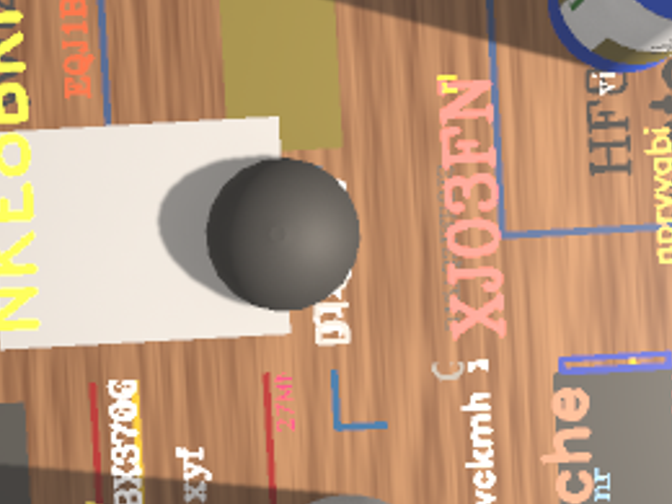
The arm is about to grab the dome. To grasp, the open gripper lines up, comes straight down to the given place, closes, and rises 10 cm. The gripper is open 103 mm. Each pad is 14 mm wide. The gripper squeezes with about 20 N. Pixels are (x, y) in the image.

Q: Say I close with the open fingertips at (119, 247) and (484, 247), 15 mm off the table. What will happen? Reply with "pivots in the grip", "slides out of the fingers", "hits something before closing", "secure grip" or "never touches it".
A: slides out of the fingers
